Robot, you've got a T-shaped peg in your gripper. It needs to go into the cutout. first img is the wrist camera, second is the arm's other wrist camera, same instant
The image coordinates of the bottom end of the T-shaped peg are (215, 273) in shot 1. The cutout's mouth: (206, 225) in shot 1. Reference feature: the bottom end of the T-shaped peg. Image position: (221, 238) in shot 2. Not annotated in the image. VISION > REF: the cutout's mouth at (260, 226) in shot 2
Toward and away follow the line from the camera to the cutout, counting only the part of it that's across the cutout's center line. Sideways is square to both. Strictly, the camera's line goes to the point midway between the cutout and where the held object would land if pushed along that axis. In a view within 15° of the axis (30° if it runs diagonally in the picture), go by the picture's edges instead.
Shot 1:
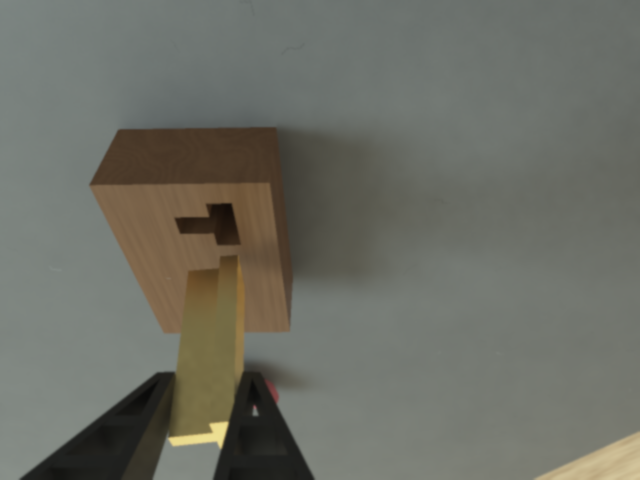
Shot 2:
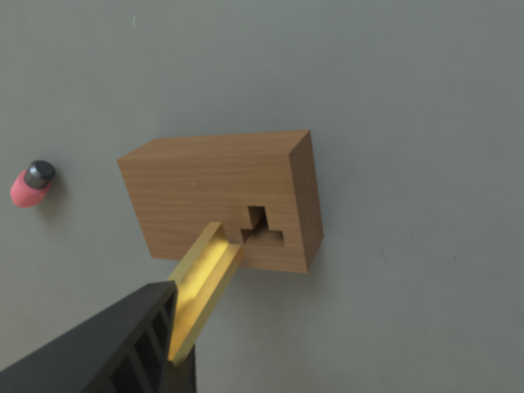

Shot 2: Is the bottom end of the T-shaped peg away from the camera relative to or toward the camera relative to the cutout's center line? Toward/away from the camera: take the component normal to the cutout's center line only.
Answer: Away

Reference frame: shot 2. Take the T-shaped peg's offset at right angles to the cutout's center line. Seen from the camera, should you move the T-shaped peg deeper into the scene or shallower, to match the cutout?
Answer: Shallower

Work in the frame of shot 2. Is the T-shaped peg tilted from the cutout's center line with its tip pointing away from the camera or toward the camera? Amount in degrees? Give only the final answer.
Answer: 4 degrees toward

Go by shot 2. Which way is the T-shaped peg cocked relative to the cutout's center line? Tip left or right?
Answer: Left

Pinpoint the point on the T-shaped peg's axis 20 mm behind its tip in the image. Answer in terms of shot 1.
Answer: (211, 331)

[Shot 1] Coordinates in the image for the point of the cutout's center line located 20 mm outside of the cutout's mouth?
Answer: (193, 280)

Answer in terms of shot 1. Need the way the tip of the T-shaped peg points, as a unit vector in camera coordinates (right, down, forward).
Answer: [-0.11, -0.72, 0.69]

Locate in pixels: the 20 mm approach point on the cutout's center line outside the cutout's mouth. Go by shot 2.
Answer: (237, 258)

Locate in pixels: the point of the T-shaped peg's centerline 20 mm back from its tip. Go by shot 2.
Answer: (195, 276)

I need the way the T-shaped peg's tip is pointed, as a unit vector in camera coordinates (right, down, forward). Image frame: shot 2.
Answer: [0.34, -0.54, 0.77]

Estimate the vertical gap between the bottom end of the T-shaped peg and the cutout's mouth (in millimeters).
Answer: 7.4

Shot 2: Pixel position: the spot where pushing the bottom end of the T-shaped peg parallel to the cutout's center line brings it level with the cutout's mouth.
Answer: (230, 227)

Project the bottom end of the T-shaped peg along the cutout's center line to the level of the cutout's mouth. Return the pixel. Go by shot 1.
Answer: (219, 254)

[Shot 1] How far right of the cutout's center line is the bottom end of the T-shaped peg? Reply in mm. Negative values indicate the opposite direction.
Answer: 5.4

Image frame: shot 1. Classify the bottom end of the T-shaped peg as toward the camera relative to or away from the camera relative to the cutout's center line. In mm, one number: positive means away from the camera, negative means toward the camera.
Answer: 11.8

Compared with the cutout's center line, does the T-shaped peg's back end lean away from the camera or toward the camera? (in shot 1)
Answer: Toward

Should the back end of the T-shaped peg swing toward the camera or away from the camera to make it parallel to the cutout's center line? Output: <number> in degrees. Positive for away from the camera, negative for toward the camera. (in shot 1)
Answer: 2
